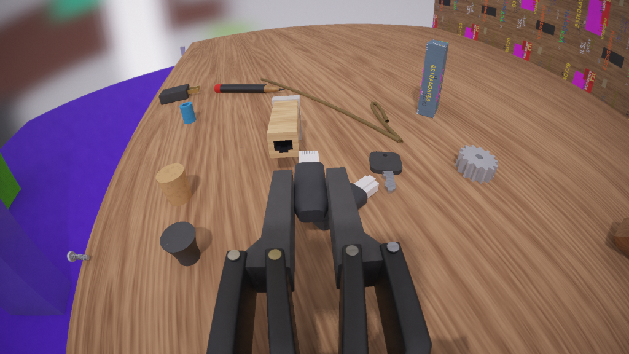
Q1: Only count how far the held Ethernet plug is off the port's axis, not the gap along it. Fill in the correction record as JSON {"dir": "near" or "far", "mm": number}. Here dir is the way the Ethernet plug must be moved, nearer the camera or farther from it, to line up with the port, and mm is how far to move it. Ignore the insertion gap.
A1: {"dir": "far", "mm": 4.1}
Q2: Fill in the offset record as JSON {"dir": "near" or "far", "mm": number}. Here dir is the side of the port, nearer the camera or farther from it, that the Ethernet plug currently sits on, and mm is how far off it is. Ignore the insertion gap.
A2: {"dir": "near", "mm": 4.1}
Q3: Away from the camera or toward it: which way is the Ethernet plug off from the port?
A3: toward
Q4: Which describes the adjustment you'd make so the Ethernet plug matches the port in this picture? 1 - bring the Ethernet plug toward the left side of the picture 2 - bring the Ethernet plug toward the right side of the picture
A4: 1
